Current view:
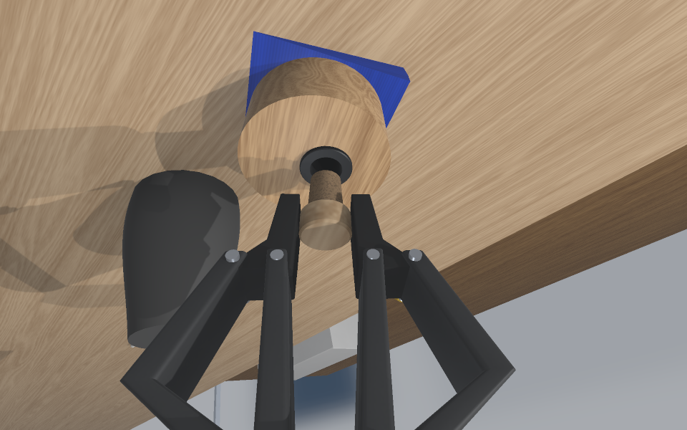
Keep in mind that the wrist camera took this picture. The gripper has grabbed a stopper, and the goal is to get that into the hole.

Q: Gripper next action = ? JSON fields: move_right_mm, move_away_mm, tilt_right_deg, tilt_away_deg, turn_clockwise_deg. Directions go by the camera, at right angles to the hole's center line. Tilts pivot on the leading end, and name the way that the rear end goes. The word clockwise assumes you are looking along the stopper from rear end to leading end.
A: {"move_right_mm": 0.2, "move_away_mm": -0.1, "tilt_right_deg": 0, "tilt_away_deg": 0, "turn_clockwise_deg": 0}
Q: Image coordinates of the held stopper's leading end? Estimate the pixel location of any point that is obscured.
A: (325, 181)
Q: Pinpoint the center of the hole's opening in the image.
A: (326, 170)
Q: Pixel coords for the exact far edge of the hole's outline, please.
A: (326, 181)
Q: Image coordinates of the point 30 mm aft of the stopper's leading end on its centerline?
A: (325, 228)
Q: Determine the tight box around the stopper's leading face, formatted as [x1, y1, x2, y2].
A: [310, 170, 340, 191]
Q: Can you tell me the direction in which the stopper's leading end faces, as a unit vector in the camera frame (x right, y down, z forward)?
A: [-0.03, -0.78, 0.63]
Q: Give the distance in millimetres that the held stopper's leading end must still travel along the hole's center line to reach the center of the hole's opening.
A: 8 mm
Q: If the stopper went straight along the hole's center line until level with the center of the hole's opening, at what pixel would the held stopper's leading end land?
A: (325, 170)
